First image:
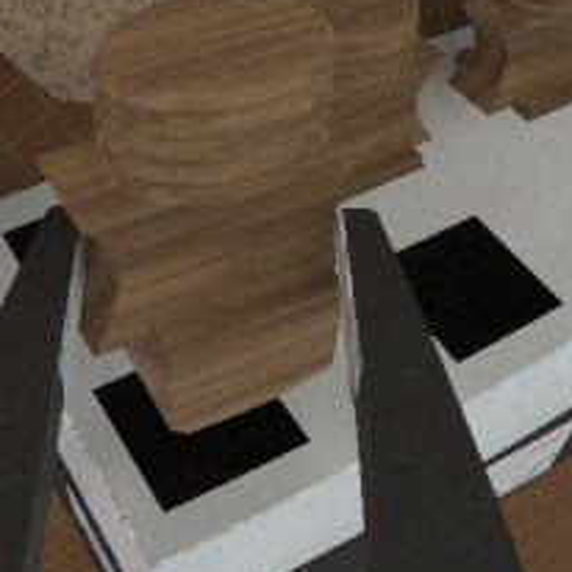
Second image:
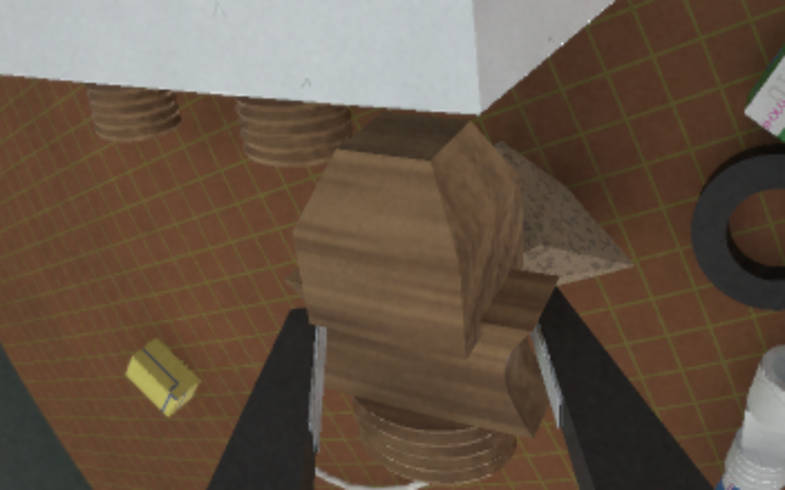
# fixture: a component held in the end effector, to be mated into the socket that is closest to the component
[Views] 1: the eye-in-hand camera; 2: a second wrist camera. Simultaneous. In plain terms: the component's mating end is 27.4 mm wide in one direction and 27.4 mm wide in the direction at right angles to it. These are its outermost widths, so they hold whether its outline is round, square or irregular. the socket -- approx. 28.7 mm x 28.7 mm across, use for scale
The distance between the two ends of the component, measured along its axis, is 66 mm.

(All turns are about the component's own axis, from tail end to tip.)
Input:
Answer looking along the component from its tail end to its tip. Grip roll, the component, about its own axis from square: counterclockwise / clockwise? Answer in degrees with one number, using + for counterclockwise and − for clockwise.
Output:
28
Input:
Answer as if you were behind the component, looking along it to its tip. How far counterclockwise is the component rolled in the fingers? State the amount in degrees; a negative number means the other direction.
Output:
28
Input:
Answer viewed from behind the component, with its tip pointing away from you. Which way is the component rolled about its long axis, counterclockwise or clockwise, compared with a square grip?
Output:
counterclockwise
